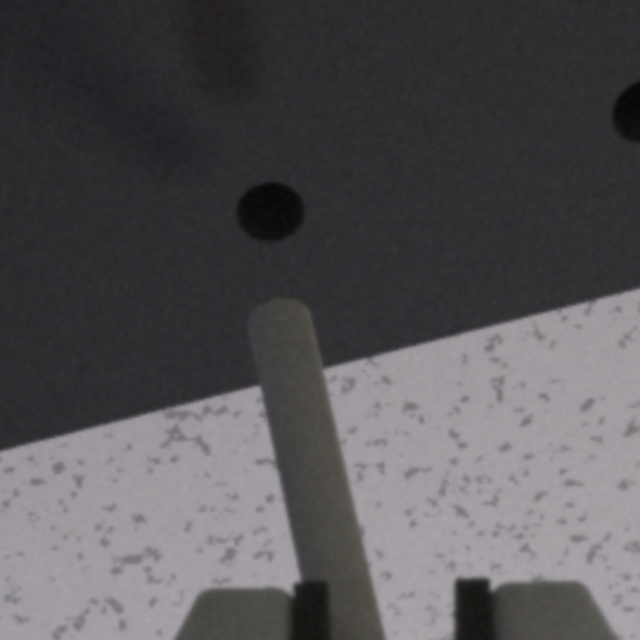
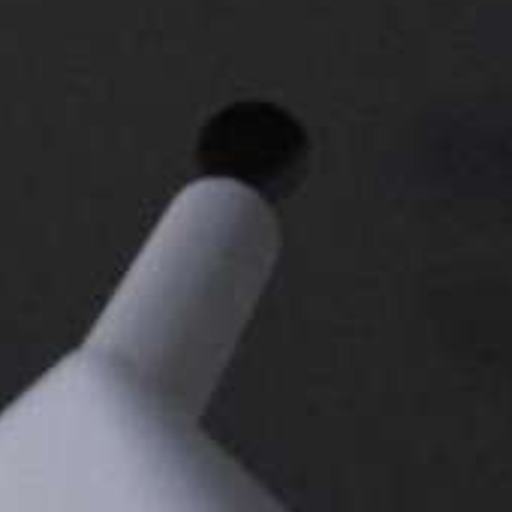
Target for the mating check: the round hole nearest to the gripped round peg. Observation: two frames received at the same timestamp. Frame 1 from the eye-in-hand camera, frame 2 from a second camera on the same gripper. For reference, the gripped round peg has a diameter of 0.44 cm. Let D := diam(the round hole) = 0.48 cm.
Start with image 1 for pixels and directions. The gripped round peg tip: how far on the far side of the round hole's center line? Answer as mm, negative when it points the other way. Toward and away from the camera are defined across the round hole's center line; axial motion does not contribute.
1.5
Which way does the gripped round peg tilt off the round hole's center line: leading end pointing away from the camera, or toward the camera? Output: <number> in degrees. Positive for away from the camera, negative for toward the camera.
-8
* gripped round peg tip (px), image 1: (278, 319)
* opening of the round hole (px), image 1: (270, 212)
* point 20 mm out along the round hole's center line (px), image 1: (286, 392)
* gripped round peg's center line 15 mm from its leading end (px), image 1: (315, 485)
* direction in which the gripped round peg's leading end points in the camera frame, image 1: [-0.17, -0.85, 0.50]
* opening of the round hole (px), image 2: (255, 155)
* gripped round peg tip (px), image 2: (224, 231)
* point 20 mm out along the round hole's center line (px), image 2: (243, 379)
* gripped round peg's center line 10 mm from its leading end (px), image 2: (165, 337)
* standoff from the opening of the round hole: 10.3 mm
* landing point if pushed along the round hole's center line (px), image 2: (232, 130)
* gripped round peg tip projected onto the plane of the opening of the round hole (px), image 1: (270, 230)
